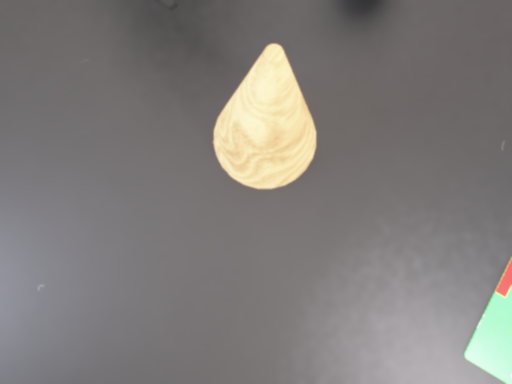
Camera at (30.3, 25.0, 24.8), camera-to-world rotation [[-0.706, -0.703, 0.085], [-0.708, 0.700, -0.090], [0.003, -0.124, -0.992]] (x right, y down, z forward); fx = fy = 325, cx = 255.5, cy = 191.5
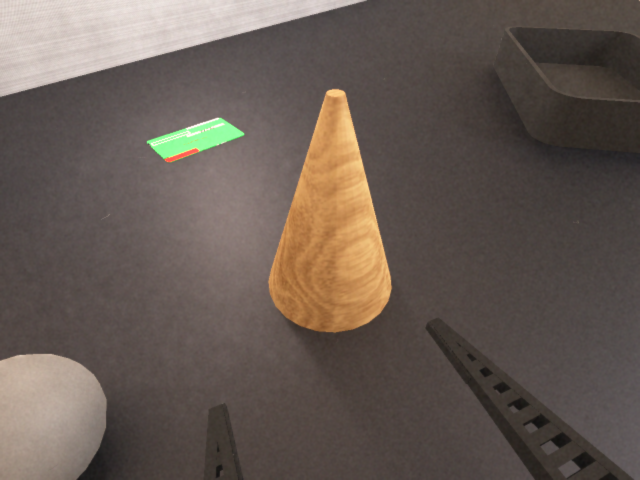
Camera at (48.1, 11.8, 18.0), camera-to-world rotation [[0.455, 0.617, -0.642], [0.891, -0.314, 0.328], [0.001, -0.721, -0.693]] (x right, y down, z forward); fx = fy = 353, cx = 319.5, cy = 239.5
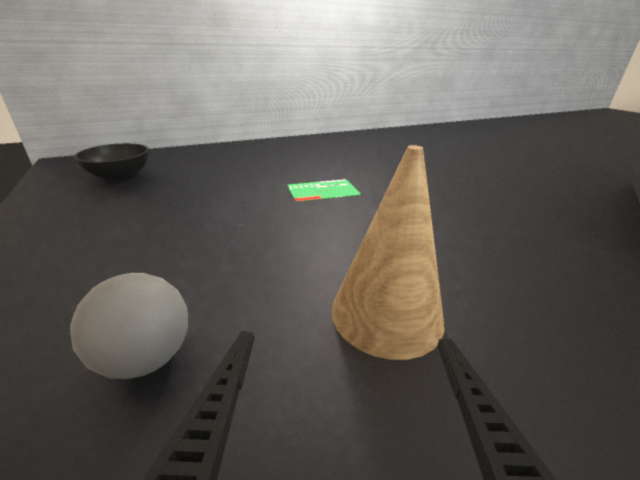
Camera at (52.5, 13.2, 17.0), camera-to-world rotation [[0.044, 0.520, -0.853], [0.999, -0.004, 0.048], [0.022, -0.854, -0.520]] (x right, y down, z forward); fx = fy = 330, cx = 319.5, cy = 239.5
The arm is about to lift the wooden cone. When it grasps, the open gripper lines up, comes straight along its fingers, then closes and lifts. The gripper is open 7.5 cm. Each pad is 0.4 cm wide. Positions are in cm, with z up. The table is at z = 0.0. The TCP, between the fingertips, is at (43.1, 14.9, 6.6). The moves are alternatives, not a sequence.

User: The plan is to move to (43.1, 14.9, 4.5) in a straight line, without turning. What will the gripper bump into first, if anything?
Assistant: Nothing

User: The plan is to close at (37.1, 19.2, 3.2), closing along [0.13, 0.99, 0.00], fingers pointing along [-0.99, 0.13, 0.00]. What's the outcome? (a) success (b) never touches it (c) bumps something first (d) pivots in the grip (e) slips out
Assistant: e

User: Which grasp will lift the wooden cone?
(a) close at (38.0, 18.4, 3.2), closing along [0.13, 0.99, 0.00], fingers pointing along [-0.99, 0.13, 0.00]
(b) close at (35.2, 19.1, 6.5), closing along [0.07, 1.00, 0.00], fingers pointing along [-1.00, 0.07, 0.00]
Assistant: (b)

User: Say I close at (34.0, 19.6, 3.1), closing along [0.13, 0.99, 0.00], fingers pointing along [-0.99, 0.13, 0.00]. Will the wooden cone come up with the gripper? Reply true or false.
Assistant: true

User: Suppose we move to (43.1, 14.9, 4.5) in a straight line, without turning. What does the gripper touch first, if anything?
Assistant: Nothing

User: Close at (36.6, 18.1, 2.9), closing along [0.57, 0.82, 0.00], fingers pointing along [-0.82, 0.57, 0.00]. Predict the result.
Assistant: It slips out of the fingers as they lift.
